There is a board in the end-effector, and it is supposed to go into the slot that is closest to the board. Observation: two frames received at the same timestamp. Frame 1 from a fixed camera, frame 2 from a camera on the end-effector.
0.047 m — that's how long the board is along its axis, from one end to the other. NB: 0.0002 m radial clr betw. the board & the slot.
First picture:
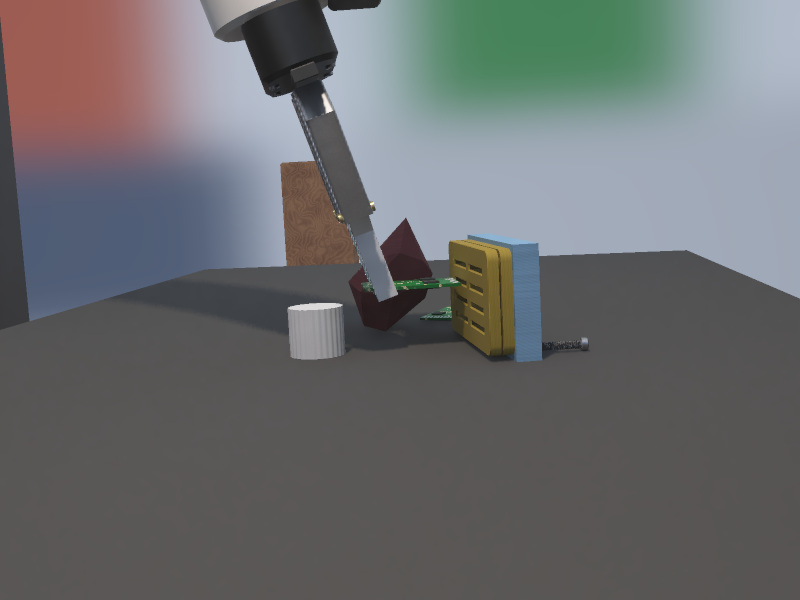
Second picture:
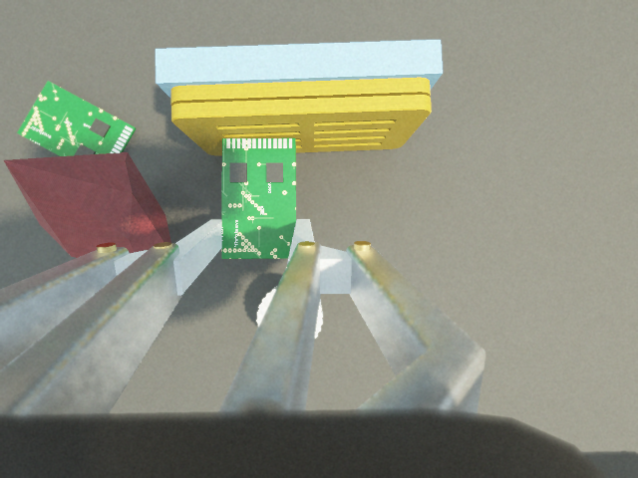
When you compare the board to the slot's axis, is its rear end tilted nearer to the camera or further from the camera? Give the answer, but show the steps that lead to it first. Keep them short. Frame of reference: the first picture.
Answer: If it were straight, the board would be seen about 79° from end-on
It's seen about 81° from end-on
Its rear end leans 81 - 79 = 2° further from the camera, so its tip points nearer to the camera
Final answer: Further
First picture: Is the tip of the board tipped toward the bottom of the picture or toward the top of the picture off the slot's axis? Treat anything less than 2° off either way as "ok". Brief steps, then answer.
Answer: Tip at (456, 281)
30 mm back along its center line: (396, 285)
If it were straight, that would be at (397, 285)
The difference has a component of 0.3 px toward the top of the picture
At about 2.02 px/mm, that's 0.3 / 2.02 = 0.1 mm
Its rear end leans asin(0.1 / 30) = 0° that way
Final answer: ok
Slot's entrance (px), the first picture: (460, 281)
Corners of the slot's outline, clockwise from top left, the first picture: (454, 277), (466, 282), (466, 286), (454, 280)
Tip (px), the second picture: (259, 138)
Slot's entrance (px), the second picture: (261, 134)
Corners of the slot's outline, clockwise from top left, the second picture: (224, 134), (298, 132), (298, 133), (225, 136)
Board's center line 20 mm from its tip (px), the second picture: (259, 189)
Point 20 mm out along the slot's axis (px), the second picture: (263, 185)
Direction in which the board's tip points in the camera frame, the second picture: [-0.01, -1.00, 0.04]
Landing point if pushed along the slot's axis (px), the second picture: (259, 134)
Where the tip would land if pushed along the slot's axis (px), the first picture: (459, 281)
